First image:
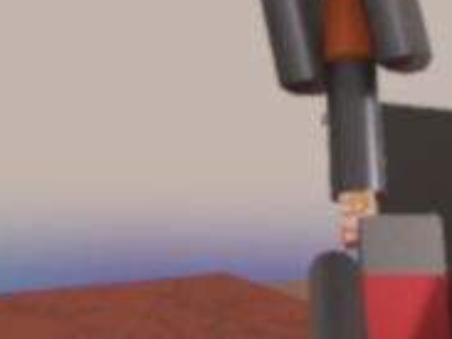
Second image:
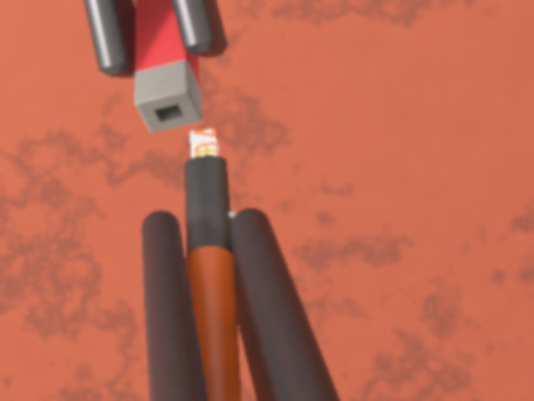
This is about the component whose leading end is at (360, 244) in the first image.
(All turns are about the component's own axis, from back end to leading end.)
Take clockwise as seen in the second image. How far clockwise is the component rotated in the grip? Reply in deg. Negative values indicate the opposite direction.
-8.9
